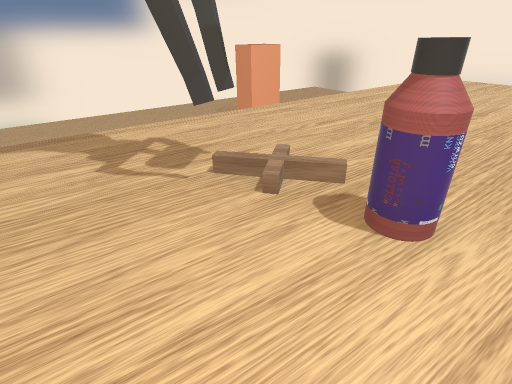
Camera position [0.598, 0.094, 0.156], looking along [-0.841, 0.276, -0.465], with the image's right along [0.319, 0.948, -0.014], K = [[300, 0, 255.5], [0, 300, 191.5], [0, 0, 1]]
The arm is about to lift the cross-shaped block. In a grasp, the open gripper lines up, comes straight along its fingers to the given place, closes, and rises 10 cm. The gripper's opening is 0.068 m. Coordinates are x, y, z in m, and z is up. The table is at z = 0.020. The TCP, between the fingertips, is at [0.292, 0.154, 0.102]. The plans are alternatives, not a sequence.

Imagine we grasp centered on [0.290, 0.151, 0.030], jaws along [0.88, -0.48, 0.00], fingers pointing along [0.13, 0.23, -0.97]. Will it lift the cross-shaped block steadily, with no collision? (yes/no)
yes

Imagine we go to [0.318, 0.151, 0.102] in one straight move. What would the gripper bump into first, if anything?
Nothing

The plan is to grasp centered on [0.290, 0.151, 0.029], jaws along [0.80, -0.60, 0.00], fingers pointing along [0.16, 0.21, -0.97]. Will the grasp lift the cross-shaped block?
Yes

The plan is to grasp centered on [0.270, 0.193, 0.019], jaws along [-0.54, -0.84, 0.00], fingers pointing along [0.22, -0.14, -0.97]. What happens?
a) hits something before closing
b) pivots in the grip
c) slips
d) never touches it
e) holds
a

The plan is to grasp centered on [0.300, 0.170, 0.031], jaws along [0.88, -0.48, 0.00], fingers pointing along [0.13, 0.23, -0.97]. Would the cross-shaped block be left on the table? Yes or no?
No

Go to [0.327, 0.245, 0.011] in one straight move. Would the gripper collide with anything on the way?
Yes

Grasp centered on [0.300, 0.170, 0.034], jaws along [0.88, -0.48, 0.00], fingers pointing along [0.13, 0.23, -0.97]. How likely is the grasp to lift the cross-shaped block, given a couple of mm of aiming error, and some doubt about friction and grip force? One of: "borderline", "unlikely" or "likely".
likely

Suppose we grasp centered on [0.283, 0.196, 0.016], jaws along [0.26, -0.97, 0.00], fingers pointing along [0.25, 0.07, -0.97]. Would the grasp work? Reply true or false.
false

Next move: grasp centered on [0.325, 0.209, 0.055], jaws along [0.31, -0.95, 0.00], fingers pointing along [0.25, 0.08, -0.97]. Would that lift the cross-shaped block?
No

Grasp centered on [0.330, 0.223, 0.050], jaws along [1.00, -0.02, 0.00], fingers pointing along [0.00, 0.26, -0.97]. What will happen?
The fingers miss it, and close on air.

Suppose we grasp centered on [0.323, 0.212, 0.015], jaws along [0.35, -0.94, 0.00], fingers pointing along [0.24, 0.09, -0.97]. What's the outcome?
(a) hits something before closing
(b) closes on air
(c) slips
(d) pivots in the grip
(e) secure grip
a

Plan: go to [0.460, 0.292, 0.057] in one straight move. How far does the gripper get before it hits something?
About 0.152 m
